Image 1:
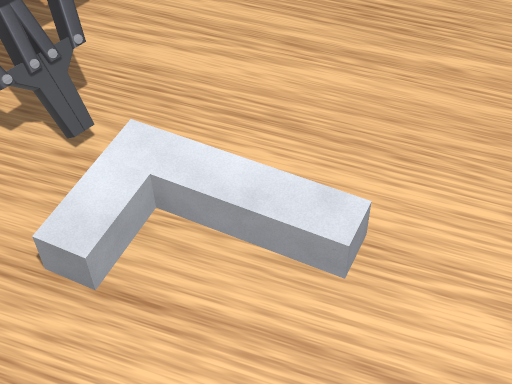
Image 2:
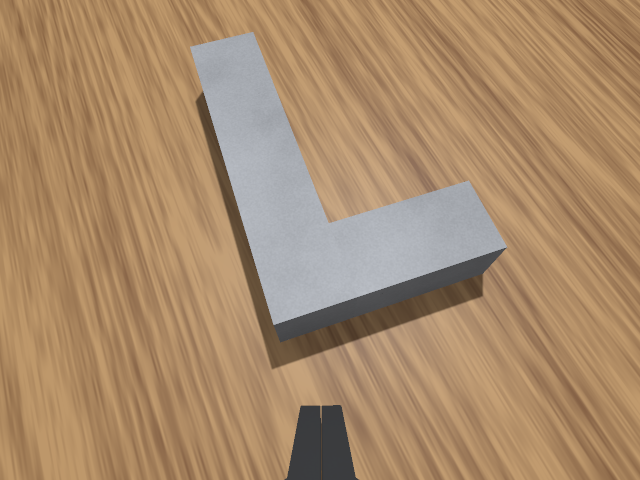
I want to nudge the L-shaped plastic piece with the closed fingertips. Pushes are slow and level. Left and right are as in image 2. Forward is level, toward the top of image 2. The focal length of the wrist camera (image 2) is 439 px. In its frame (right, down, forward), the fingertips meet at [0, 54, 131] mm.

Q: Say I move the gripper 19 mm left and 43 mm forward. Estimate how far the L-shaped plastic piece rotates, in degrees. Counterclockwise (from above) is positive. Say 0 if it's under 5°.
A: -14
